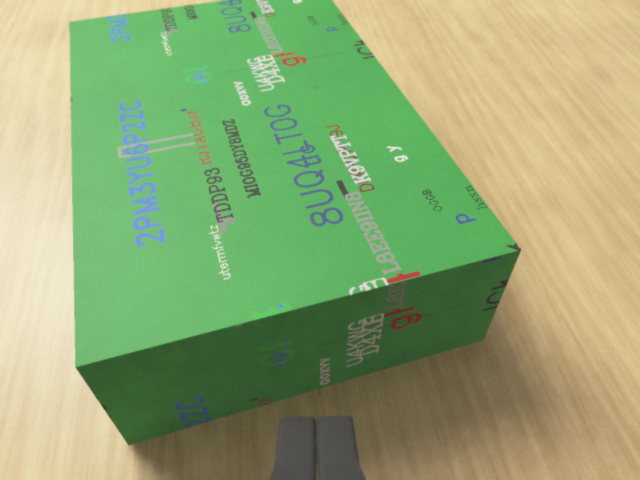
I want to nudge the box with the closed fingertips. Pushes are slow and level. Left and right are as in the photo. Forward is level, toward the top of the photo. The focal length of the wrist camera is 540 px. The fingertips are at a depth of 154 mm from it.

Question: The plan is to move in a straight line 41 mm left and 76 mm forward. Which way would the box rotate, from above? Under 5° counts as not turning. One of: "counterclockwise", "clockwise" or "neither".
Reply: clockwise
